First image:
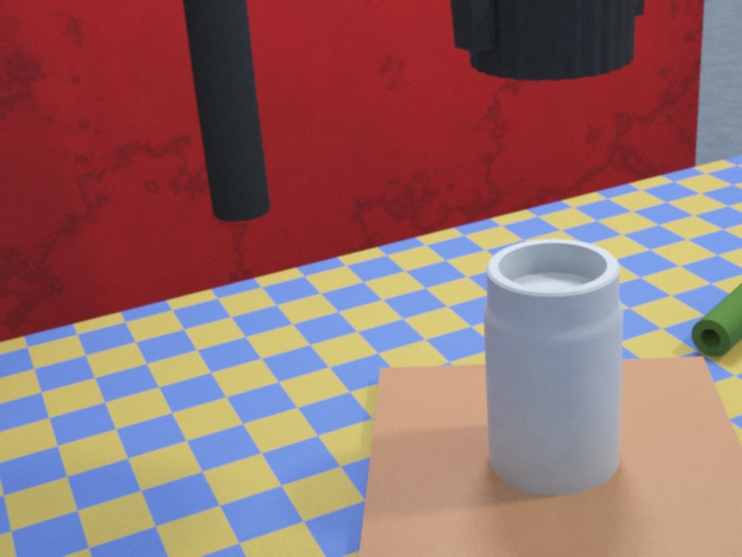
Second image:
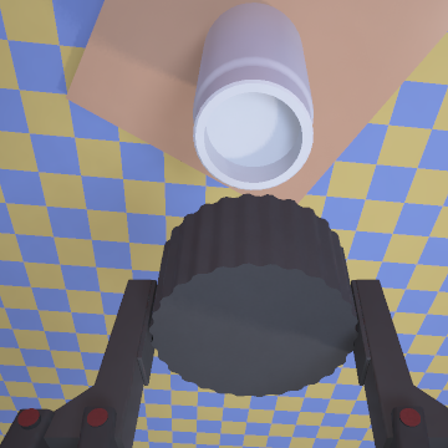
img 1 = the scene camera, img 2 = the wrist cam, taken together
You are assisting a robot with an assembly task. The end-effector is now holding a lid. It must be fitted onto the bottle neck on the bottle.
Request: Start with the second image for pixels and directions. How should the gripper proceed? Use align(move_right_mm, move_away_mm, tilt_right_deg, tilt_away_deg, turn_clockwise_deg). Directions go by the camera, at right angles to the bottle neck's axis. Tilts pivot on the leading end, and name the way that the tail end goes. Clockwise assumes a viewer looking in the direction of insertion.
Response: align(0.0, 0.0, 0, 0, 0)
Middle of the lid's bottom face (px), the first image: (550, 59)
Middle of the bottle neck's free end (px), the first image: (552, 264)
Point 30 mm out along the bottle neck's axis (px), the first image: (551, 190)
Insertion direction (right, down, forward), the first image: [0.08, 0.90, 0.43]
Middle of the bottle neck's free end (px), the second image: (253, 140)
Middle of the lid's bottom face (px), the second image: (253, 269)
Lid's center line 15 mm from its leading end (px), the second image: (253, 305)
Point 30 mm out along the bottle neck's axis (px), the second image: (253, 181)
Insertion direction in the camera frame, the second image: [0.00, -0.72, 0.69]
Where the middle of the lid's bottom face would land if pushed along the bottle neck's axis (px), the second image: (253, 140)
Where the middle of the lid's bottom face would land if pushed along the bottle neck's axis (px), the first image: (552, 264)
